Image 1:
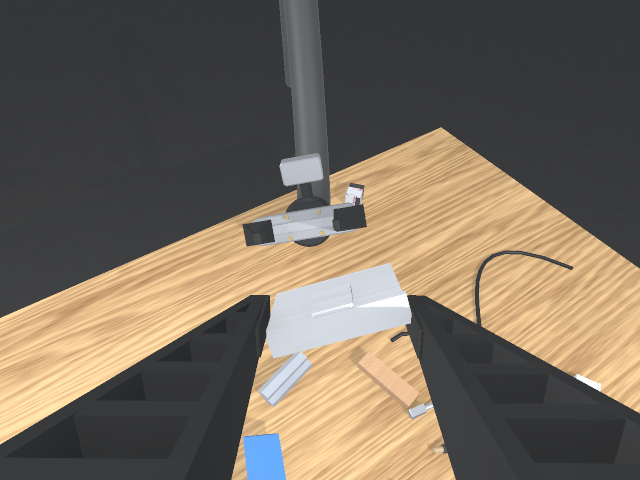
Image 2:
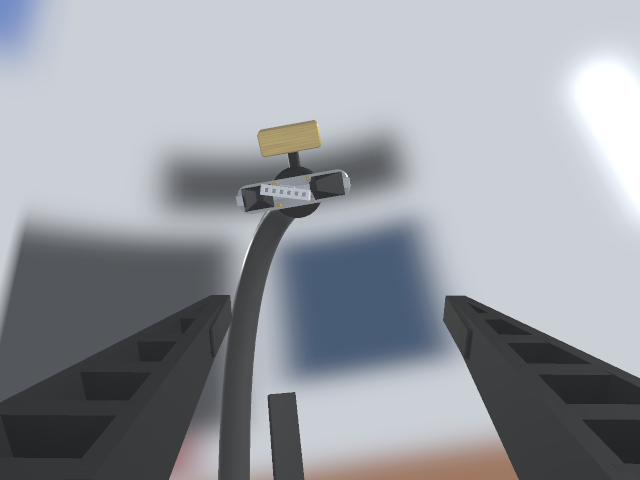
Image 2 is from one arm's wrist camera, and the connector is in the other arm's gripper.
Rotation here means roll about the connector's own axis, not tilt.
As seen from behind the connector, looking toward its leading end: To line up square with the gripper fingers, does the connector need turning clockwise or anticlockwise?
Clockwise
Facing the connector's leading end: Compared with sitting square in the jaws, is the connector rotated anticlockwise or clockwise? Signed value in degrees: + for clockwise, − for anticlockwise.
17
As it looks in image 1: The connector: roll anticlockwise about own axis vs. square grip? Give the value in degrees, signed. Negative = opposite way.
17
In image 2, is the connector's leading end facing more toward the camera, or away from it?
Toward
